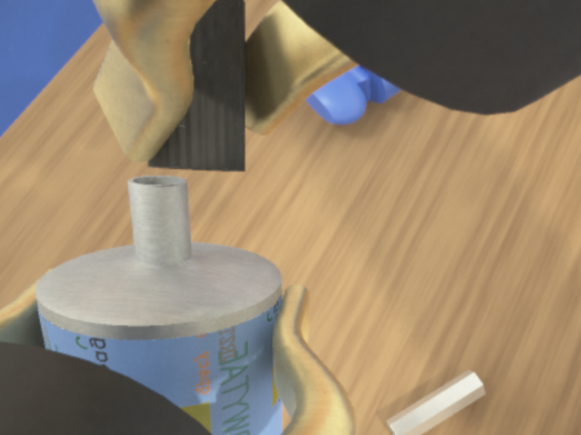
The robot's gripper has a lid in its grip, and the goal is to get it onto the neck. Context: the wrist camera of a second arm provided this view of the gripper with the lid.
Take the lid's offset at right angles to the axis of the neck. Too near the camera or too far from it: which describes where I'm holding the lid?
Too near the camera.
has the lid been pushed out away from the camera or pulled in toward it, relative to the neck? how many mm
pulled in toward the camera, 12.3 mm
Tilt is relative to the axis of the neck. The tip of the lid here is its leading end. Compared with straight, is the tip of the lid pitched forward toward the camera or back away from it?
The tip is pitched forward toward the camera.
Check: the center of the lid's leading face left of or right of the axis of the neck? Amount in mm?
right, 8.1 mm
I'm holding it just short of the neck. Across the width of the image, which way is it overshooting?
To the right.
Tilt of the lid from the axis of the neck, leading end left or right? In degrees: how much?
left, 2.6°
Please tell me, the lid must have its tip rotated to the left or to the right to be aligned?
To the right.
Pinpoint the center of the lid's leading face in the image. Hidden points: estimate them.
x=197, y=169
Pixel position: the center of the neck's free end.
x=157, y=180
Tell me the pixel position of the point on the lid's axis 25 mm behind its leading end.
x=195, y=31
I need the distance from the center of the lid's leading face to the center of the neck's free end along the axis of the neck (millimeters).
4.4 mm
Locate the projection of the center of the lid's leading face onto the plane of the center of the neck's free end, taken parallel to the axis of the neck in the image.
x=199, y=191
